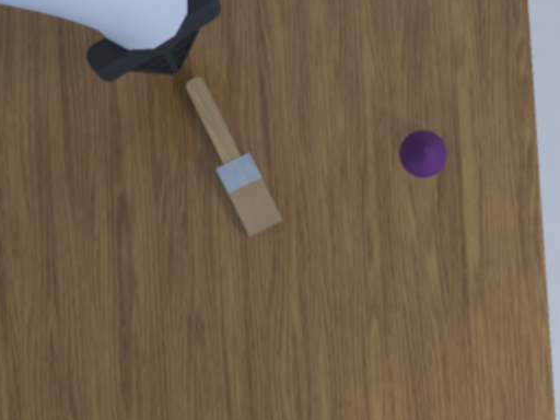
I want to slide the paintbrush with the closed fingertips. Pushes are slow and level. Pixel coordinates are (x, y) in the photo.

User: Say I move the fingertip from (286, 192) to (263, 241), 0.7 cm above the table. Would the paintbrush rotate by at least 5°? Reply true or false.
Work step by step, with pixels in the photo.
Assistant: In the photo, it goes mostly down.
The center of mass is at (234, 163).
The push's line passes right of the center of mass.
Pushing down, right of the center of mass, turns it clockwise.
Answer: true
